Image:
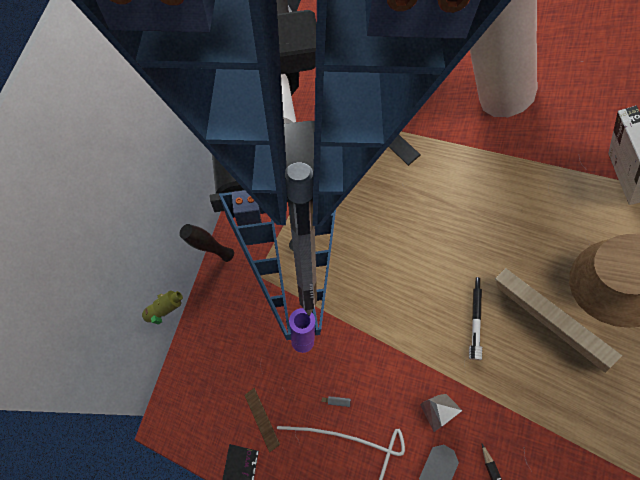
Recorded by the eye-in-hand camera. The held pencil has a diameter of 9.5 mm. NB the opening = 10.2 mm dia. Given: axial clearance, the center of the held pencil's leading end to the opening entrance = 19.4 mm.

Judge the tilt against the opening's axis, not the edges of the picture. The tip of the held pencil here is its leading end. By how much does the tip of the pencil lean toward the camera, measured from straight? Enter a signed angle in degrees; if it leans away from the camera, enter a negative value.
3°

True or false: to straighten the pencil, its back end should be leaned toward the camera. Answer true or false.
true
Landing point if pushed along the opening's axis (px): (309, 326)

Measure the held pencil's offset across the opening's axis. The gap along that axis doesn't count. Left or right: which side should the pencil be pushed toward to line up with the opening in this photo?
left

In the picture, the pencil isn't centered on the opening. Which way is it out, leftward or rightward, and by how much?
Rightward, 4.2 mm

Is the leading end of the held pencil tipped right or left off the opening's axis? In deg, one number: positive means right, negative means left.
+2

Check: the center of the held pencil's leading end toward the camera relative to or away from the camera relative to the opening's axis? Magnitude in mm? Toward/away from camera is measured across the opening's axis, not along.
Toward, 3.6 mm

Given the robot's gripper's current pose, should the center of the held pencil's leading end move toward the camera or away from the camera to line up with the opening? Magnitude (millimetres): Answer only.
Away, 3.6 mm
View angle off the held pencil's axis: 23°
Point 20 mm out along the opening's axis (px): (301, 309)
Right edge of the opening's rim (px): (310, 320)
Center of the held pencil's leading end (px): (309, 315)
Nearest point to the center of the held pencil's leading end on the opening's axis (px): (301, 309)
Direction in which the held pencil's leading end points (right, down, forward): [0.01, 0.51, 0.86]
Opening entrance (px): (302, 320)
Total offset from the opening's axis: 5.5 mm
